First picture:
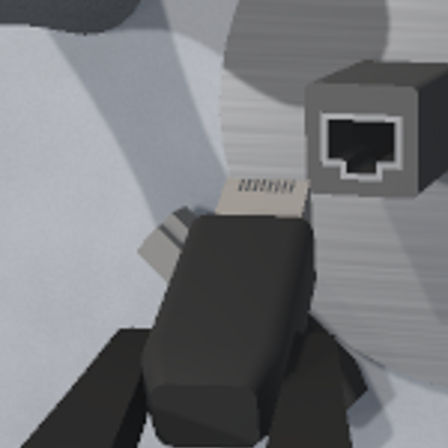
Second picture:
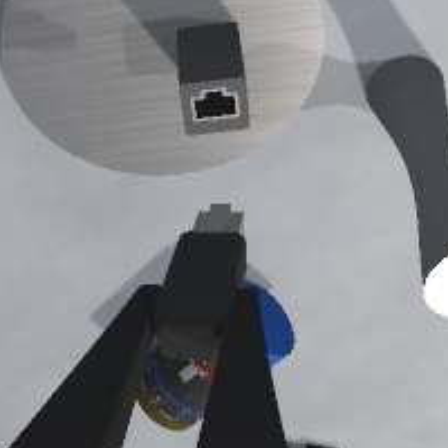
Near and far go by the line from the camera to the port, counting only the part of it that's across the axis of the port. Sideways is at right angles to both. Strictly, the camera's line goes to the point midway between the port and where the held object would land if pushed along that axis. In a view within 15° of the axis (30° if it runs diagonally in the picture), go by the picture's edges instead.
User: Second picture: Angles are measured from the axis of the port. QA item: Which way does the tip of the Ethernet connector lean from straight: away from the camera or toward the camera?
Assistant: The tip leans 16° away from the camera.
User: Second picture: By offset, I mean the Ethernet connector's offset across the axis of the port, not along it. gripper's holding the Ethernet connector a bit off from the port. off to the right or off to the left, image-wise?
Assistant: to the left
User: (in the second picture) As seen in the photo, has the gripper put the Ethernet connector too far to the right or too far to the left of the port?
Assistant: It has put it too far to the left.
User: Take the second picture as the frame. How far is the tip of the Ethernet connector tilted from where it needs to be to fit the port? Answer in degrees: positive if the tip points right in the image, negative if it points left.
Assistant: +11°
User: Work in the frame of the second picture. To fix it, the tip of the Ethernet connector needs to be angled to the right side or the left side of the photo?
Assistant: It needs to be angled to the left side.
